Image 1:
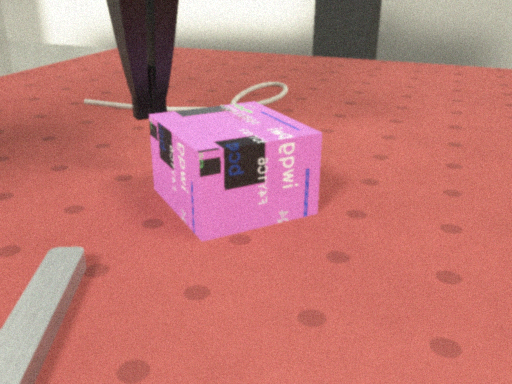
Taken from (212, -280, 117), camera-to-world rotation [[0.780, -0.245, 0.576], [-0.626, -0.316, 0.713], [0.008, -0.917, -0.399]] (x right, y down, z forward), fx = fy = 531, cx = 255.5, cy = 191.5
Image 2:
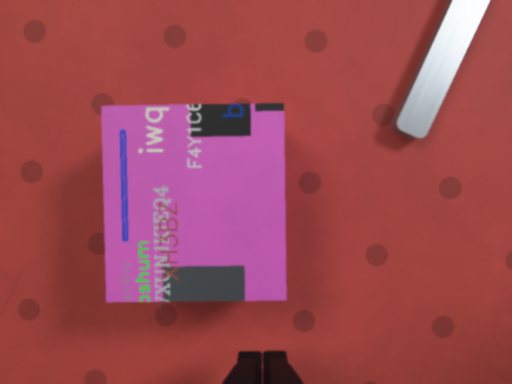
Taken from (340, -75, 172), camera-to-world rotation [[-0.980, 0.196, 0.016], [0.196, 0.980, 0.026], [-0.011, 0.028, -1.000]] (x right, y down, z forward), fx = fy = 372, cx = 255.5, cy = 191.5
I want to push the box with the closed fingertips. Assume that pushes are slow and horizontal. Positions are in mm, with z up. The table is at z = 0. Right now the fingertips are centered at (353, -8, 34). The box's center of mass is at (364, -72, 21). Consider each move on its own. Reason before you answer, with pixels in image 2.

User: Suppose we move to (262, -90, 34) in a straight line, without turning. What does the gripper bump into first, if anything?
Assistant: Path of the gripper's tip: (262, 362) to (461, 98)
Height above the table: 34 mm to 34 mm
After 27 mm, a finger hits the box at (282, 299).
Answer: The box

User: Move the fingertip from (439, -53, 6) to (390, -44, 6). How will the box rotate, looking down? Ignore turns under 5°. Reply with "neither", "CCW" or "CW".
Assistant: Center of mass: (203, 200)
Path: (55, 272) to (164, 271)
Looking along the push, its line passes 32 mm right of the center of mass.
Pushing on the right turns it counterclockwise.
Answer: CCW

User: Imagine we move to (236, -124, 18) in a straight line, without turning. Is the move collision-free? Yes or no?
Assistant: Path of the gripper's tip: (262, 362) to (487, 10)
Height above the table: 34 mm to 18 mm
After 25 mm, a finger hits the box at (276, 299).
Answer: No
